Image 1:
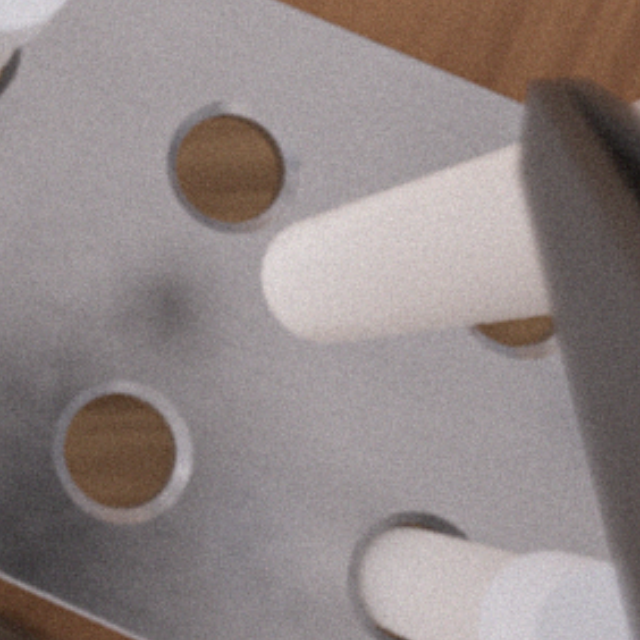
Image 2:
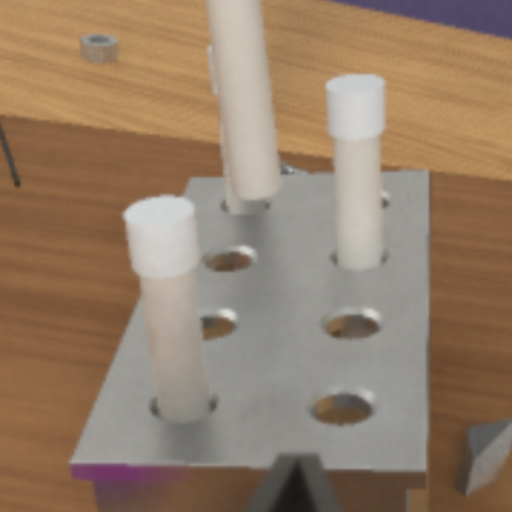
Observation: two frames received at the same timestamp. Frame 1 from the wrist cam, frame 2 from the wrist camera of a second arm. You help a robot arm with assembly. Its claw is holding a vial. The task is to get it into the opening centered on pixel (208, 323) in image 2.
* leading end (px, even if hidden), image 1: [319, 281]
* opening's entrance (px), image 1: [233, 166]
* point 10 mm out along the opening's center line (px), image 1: [257, 156]
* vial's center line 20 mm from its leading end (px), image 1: [402, 261]
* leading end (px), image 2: [256, 191]
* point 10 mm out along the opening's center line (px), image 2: [204, 287]
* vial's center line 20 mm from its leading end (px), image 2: [246, 105]
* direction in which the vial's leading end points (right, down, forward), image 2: [0.16, 0.84, 0.52]
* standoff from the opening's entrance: 31.9 mm
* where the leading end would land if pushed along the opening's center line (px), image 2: [266, 312]
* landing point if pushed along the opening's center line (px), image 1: [234, 294]
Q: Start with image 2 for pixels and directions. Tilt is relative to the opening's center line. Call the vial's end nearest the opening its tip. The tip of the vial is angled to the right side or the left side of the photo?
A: It is angled to the right side.
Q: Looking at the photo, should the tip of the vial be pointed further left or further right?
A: It should be pointed further left.
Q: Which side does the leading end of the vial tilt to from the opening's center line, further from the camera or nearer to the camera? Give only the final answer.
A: nearer
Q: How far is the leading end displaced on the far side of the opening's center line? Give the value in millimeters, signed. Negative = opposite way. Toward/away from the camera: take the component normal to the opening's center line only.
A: 2.6
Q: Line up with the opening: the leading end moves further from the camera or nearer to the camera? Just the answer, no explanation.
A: nearer
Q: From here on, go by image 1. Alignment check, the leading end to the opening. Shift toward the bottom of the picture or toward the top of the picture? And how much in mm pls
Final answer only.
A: 14.3 mm up
